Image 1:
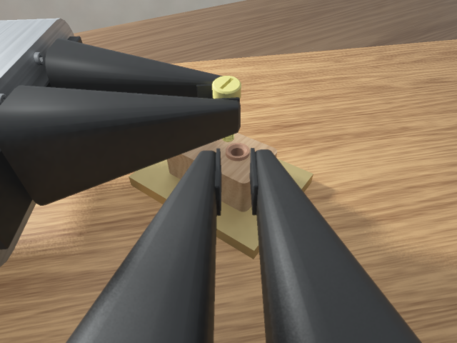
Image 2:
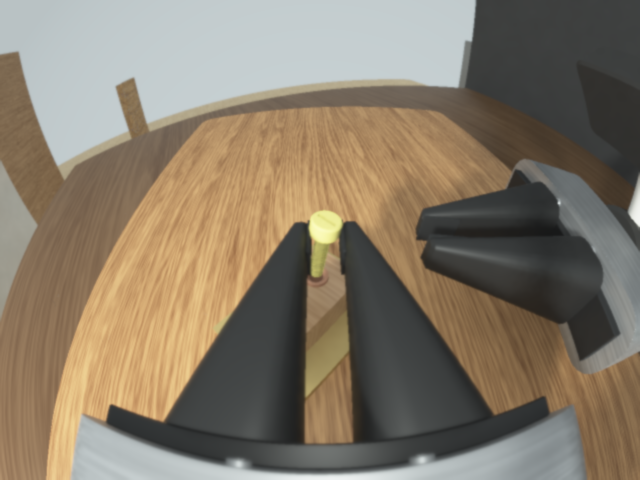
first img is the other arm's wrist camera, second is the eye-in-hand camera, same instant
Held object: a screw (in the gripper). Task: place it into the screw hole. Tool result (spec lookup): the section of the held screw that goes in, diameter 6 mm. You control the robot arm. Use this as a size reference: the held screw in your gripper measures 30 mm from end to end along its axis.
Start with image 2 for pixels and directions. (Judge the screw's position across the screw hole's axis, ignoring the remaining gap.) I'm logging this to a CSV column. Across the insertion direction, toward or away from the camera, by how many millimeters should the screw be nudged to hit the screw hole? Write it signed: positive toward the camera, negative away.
-5
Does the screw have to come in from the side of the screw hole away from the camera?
No
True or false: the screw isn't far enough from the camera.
True
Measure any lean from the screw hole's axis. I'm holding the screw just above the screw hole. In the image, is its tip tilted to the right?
No
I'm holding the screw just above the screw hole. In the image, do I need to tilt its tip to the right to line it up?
Yes
